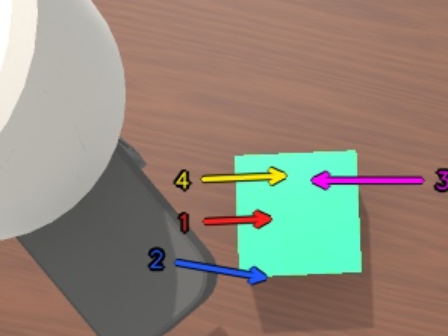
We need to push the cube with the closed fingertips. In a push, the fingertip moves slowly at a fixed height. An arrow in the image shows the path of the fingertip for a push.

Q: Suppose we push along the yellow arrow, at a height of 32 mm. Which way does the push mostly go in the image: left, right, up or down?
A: right

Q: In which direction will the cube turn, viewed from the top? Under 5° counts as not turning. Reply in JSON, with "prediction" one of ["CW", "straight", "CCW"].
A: {"prediction": "CW"}
